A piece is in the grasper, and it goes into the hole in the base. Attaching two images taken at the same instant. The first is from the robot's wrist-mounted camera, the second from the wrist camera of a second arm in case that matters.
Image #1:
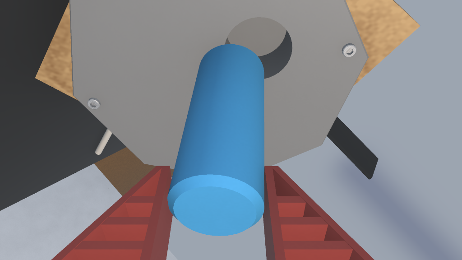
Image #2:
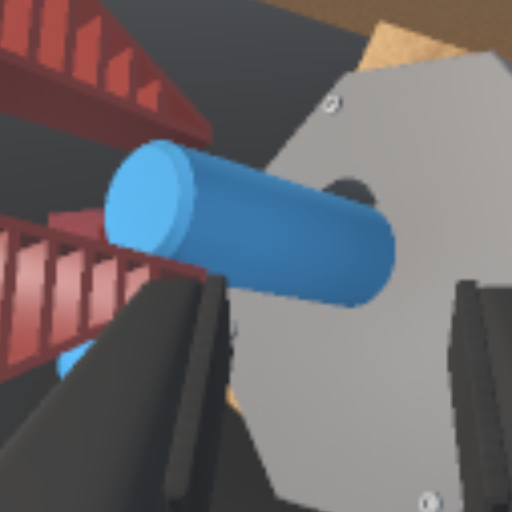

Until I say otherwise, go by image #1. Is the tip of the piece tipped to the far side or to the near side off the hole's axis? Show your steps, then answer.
Tip at (231, 70)
50 mm back along its center line: (220, 164)
If it were straight, that would be at (229, 157)
The difference has a component of 7.1 px to the far side
At about 2.53 px/mm, that's 7.1 / 2.53 = 2.8 mm
Its rear end leans asin(2.8 / 50) = 3° that way, so its tip points to the near side
So: near side

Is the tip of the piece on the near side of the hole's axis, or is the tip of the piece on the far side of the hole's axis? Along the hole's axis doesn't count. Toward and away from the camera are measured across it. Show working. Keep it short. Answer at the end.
Image #1: tip at (231, 70), hole at (258, 50)
Image #2: tip at (358, 257), hole at (339, 226)
Let g be the gap along the axis, d the offset away from image #1's camera, and s the offset to the right in image #1
s ≈ -10.5 mm
In image #1 it looks 6.6 mm out along the axis: 0.44 g + 0.89 d + 0.07 s = 6.6
In image #2 it looks -6.6 mm out along the axis: 0.71 g - 0.62 d + 0.34 s = -6.6
Solving: g = 2.0 mm, d = 7.2 mm
So: far side

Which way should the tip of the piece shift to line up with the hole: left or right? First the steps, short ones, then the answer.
Tip at (231, 70), hole at (258, 50)
Gap along the axis ≈ 2.1 mm
Pushed straight in, it lands at (231, 68)
Its miss has a component of 27.0 px left
Scale that way ≈ 2.56 px/mm
Offset = 27.0 / 2.56 = 10.5 mm
So: right

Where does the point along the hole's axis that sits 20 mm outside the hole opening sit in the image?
(260, 76)

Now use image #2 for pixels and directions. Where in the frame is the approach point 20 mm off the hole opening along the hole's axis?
(283, 209)

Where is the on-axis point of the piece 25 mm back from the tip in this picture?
(290, 240)

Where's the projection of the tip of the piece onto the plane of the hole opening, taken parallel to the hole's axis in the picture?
(363, 258)

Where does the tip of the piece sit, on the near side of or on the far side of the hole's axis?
near side

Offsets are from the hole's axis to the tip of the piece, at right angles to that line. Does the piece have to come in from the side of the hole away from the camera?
No
